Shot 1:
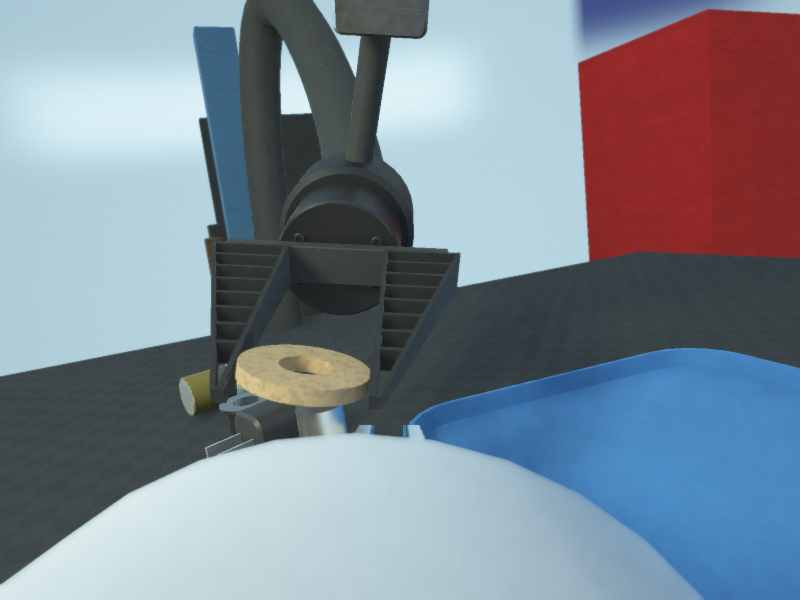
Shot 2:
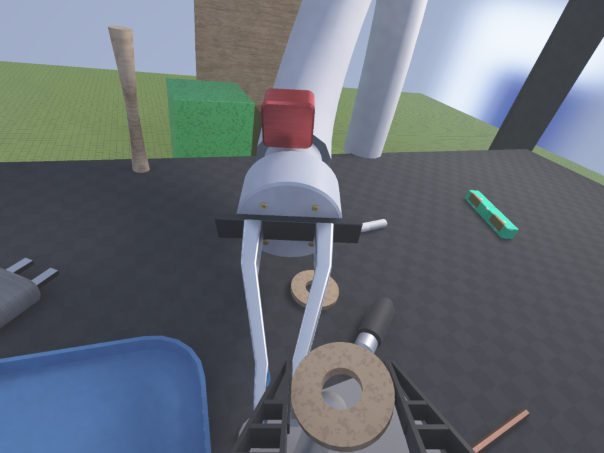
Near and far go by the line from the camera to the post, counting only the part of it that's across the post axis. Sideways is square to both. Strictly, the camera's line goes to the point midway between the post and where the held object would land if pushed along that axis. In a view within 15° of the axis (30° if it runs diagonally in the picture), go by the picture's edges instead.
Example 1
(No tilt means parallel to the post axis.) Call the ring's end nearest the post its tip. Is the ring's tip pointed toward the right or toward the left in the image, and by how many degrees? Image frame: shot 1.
Toward the left, 15.8°

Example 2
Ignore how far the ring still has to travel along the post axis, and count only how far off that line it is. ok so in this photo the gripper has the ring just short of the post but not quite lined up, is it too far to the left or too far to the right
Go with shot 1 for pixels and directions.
too far to the left

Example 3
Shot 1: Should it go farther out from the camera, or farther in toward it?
Farther out from the camera, 1 mm.

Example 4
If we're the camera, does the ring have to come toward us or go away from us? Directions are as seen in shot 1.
away from us
